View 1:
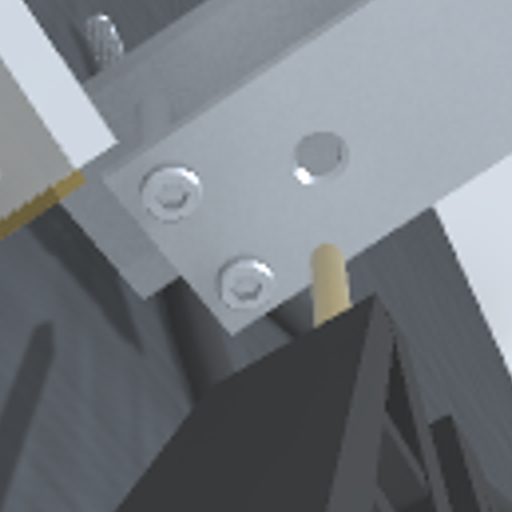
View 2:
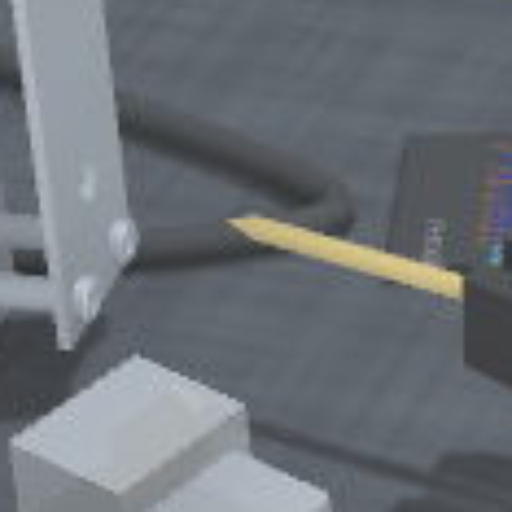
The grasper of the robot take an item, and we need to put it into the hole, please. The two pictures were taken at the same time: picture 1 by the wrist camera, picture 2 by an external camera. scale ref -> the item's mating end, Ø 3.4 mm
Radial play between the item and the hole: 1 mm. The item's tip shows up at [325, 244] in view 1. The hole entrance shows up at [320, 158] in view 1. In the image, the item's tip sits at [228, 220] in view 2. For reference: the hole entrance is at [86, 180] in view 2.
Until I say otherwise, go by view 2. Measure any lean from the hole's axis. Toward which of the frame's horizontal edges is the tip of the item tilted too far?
Toward the top edge

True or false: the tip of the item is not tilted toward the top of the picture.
False
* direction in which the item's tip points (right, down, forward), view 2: [-0.89, -0.22, 0.39]
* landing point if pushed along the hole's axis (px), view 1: [289, 143]

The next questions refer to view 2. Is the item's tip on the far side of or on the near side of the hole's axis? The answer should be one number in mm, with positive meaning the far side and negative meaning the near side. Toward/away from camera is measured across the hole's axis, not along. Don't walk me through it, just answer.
-2.1

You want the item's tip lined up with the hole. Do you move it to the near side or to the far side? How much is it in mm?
2.1 mm to the far side
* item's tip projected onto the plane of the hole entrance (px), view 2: [79, 205]
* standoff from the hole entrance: 22.8 mm

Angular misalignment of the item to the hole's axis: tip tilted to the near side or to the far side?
far side

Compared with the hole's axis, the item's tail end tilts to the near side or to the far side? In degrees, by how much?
13° to the near side

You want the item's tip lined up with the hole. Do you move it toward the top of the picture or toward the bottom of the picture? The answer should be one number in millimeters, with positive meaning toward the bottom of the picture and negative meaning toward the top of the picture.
-3.6
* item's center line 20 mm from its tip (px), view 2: [345, 253]
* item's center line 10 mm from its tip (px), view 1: [329, 276]
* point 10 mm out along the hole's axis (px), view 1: [336, 200]

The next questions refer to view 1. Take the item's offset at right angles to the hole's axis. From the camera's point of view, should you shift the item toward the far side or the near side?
The far side

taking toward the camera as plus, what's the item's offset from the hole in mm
+3.2 mm

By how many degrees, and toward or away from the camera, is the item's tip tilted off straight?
15 degrees, away from the camera.
